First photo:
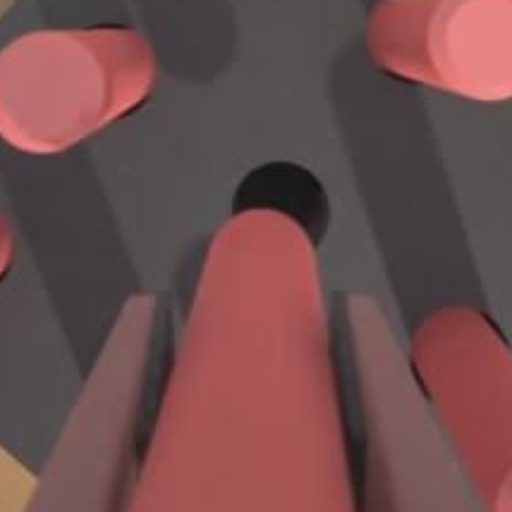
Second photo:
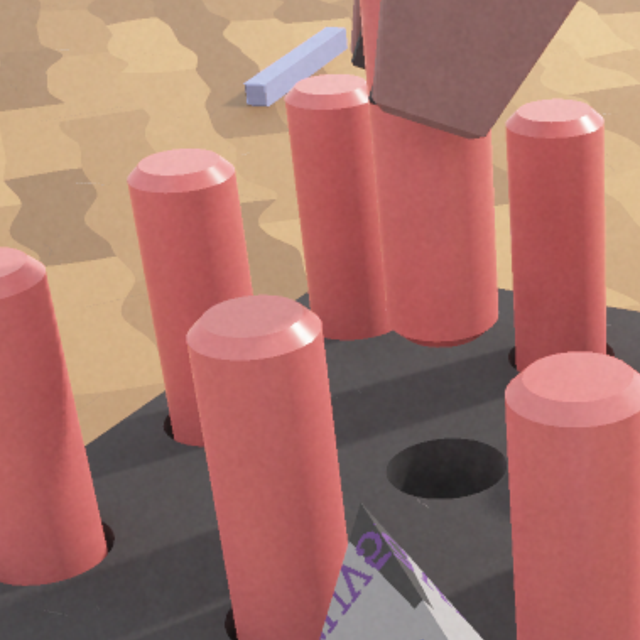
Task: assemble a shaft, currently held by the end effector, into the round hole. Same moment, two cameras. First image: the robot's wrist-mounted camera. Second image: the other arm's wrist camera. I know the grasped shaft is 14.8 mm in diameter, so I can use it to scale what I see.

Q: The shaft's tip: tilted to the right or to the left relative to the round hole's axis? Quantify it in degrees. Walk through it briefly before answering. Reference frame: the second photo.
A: Tip at (443, 327)
20 mm back along its center line: (434, 185)
If it were straight, that would be at (433, 183)
The difference has a component of 1.3 px to the right
At about 7.91 px/mm, that's 1.3 / 7.91 = 0.2 mm
Its tail end leans asin(0.2 / 20) = 1° that way, so its tip points to the left
Final answer: Left, 1 degree
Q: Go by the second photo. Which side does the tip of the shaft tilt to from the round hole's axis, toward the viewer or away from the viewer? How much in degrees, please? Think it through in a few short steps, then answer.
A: If it were straight, the shaft would be seen about 65° from end-on
It's seen about 63° from end-on
Its tail end leans 65 - 63 = 2° toward the viewer, so its tip points away from the viewer
Final answer: Away, 2 degrees
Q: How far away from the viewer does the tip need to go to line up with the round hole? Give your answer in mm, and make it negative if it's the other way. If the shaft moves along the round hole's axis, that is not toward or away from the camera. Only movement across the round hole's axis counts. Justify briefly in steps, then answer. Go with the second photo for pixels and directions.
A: The second photo: tip at (443, 327), round hole at (446, 467)
The first photo: tip at (261, 259), round hole at (280, 211)
Let g be the gap along the axis, d the offset away from the second photo's camera, and s the offset to the right in the second photo
s ≈ 1.0 mm
In the second photo it looks 18.7 mm out along the axis: 0.87 g + 0.5 d = 18.7
In the first photo it looks -3.7 mm across the axis (right is positive): 0.96 d - 0.29 s = -3.7
Solving: g = 23.5 mm, d = -3.6 mm
Final answer: 3.6
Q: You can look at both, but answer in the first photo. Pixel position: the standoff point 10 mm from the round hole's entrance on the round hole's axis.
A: (283, 228)
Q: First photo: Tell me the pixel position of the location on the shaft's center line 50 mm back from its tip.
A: (244, 495)
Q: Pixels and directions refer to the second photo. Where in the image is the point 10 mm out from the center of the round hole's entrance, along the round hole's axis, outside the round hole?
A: (441, 406)
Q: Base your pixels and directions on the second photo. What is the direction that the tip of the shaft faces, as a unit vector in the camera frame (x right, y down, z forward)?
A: [0.01, 0.83, 0.56]
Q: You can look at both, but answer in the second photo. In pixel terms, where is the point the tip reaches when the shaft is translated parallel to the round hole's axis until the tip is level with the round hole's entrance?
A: (454, 479)
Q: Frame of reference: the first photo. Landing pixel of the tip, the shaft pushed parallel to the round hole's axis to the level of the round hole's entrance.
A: (259, 214)
